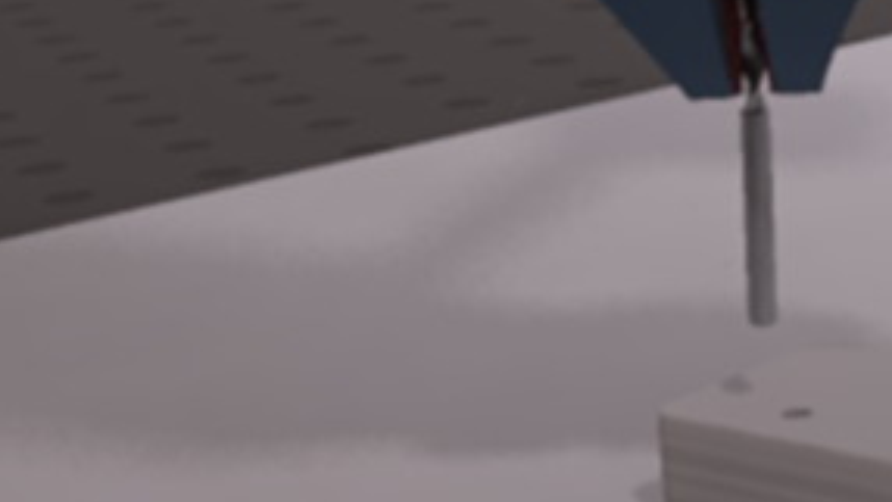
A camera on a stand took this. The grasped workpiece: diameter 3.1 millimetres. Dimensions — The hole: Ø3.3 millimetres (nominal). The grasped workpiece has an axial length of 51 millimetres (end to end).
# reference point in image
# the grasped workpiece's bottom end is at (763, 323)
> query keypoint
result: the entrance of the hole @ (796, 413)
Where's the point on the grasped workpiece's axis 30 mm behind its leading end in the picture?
(752, 39)

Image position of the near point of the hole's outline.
(796, 418)

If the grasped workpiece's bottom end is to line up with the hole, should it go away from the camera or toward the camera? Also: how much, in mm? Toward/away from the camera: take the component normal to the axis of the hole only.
away, 1.1 mm

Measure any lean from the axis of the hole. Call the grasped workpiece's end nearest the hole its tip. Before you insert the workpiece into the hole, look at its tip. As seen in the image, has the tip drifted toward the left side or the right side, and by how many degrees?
The left side, 2 degrees

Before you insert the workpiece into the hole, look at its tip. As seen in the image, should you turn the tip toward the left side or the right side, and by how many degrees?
The right side, 2 degrees

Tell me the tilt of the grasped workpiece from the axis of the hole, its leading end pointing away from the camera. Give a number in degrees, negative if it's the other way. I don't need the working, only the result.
1

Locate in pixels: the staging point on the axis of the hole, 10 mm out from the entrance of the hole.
(790, 321)

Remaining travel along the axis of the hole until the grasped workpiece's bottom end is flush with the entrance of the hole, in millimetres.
10.3 mm

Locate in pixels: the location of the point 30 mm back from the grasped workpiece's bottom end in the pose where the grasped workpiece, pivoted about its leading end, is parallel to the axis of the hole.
(743, 38)

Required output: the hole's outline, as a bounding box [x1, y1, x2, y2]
[780, 408, 812, 418]

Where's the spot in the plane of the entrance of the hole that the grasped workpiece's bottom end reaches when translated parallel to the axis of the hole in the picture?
(769, 418)

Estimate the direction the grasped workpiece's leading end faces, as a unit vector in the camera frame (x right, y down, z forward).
[0.06, 0.96, 0.27]
